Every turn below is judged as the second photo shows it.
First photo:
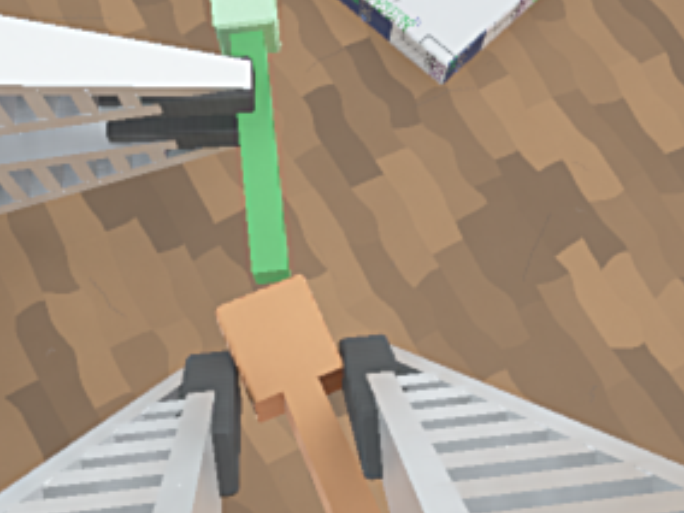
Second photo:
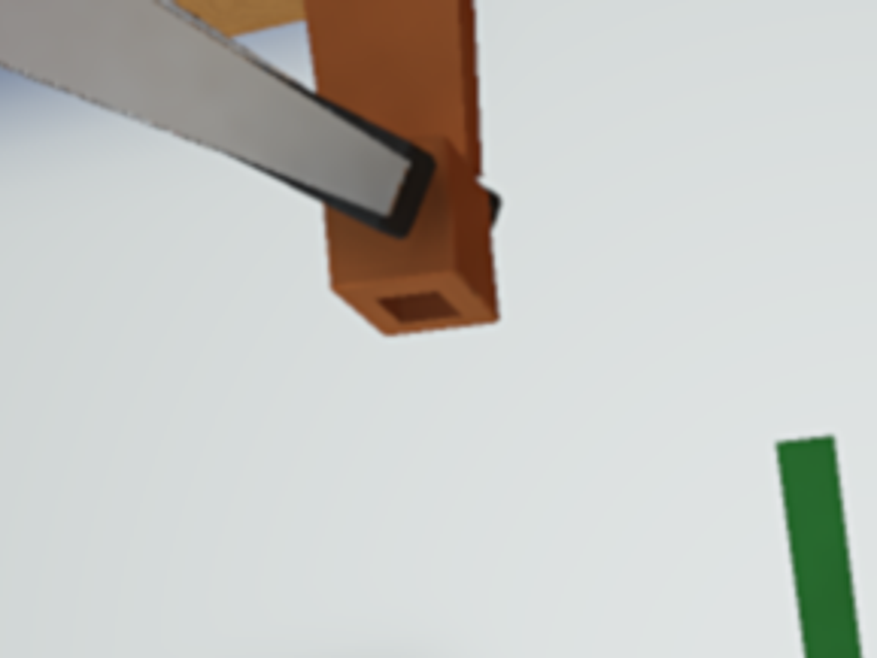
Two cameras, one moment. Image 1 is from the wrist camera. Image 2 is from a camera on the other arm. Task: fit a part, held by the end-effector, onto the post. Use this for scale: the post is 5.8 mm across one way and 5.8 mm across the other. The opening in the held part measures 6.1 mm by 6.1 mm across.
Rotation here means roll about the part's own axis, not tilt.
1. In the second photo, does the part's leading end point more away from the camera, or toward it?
Toward
